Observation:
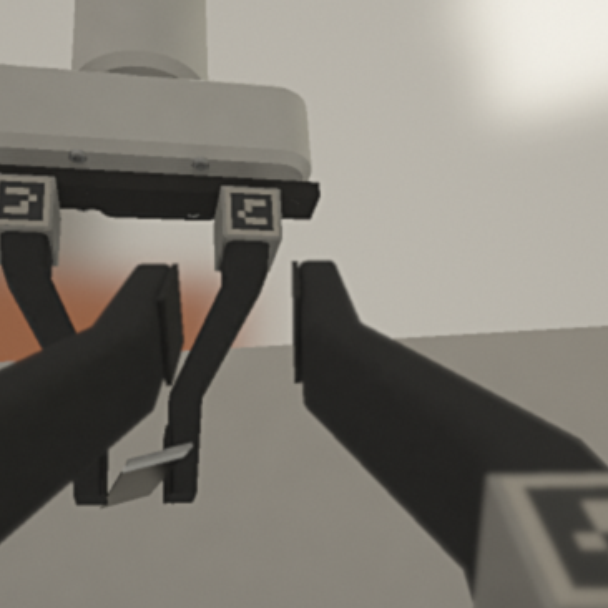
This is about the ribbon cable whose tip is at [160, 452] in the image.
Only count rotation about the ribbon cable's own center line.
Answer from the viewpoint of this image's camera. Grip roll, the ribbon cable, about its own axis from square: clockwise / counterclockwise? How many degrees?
counterclockwise, 15.5 degrees

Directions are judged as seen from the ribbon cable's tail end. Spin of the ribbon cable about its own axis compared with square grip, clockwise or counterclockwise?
clockwise

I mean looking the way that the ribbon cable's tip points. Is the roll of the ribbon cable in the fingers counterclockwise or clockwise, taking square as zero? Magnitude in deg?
clockwise, 15.5 degrees

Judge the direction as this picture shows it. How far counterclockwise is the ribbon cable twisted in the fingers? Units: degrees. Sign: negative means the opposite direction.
15.5
